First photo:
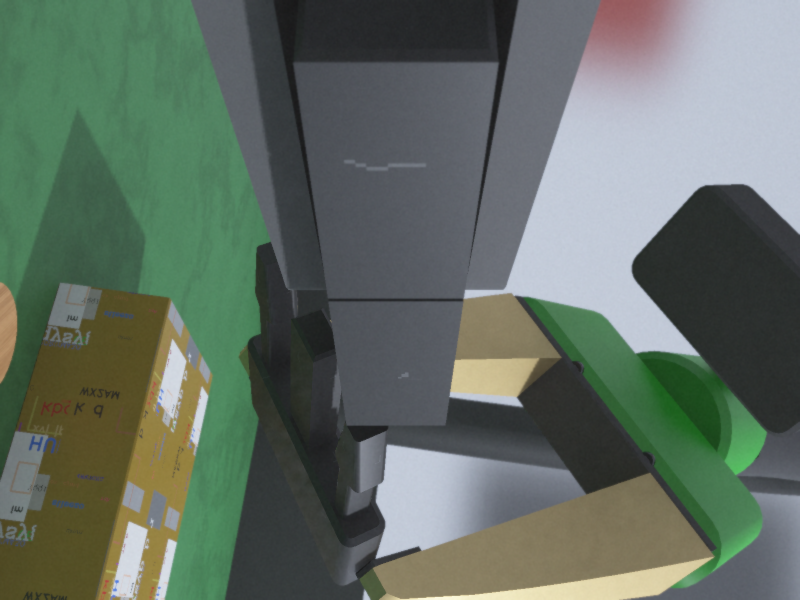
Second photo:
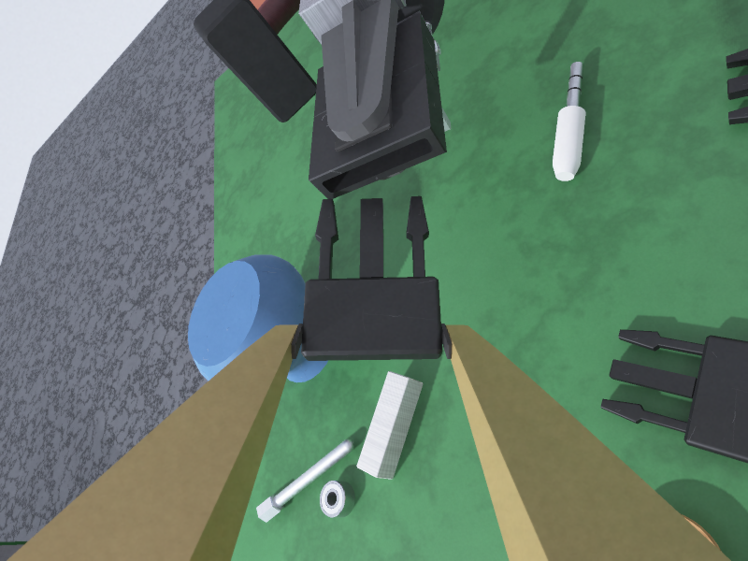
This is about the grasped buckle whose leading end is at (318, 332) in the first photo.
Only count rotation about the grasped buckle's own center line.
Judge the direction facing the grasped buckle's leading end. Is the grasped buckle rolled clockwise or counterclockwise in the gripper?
Clockwise
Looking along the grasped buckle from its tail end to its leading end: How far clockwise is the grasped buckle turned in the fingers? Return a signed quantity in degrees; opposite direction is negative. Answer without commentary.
-3.2
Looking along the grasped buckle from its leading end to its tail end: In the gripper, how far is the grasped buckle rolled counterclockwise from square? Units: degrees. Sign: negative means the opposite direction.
-3.2
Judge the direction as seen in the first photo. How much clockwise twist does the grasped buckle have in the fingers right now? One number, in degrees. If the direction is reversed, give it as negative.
3.2
